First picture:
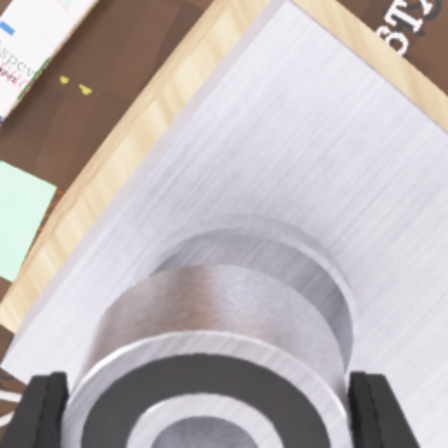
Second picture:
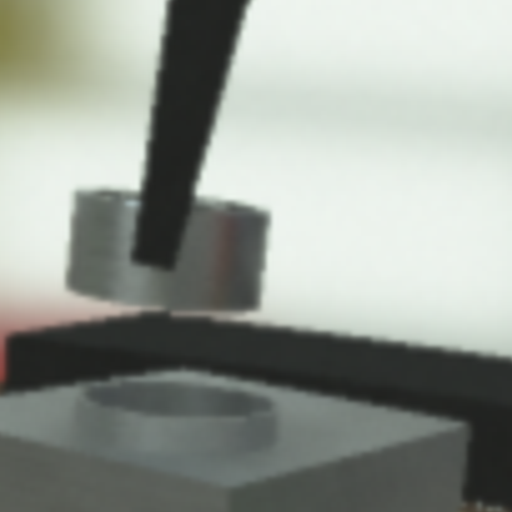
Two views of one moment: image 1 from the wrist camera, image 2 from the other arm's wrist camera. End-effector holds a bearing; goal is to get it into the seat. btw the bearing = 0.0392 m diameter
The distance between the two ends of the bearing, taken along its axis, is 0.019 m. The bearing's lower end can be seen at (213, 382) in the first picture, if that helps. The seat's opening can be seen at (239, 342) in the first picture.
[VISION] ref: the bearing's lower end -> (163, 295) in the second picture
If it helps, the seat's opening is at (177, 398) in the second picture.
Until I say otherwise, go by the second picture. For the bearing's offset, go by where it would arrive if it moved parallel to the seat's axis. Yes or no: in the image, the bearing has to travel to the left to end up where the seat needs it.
No
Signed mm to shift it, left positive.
-4.2 mm
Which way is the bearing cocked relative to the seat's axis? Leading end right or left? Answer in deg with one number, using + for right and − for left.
-3
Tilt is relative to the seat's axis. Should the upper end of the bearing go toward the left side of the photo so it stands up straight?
Yes
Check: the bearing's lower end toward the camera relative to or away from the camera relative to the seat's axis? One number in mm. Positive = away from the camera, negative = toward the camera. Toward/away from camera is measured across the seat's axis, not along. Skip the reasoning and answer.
-4.3
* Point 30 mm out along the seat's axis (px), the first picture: (241, 438)
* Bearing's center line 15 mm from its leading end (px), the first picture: (207, 442)
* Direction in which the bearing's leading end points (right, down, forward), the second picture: [-0.09, 0.94, 0.32]
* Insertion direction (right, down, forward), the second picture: [-0.05, 0.96, 0.28]
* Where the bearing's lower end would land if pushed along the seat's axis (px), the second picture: (156, 401)
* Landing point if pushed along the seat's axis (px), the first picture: (215, 320)
